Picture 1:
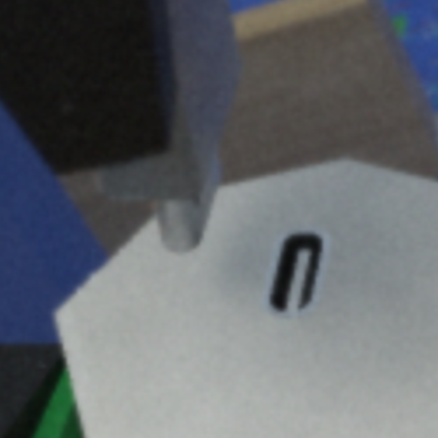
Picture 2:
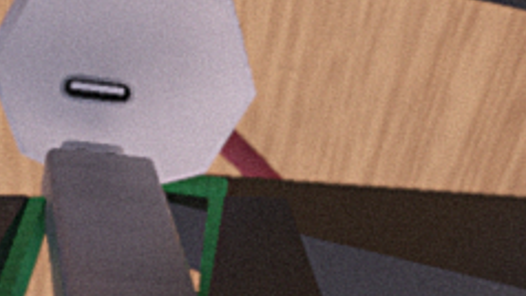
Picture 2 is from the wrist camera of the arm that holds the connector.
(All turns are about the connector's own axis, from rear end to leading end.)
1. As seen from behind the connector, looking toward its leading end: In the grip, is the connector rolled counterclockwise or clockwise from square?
clockwise
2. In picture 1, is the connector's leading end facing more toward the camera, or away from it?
away
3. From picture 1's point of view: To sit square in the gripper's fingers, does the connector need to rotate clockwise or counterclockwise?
counterclockwise
